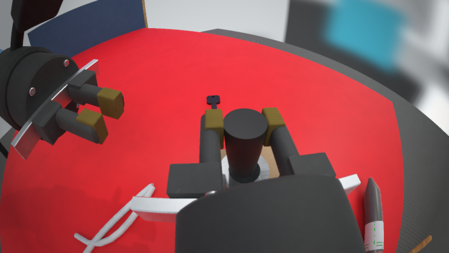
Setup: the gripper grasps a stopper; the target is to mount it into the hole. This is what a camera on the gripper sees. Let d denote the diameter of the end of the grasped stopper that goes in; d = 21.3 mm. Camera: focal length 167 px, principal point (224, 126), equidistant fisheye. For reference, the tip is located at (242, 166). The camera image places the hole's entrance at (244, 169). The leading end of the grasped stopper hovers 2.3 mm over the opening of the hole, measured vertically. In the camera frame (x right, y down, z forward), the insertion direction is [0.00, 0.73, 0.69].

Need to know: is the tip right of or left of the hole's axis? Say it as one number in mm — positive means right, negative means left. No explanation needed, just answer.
-2
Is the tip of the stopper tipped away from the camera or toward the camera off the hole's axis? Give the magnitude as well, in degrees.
1° away
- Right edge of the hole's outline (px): (260, 171)
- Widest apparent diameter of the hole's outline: 32 px
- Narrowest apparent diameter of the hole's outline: 27 px
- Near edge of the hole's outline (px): (242, 183)
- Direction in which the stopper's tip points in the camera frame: [0.04, 0.72, 0.69]
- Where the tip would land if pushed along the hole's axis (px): (241, 168)
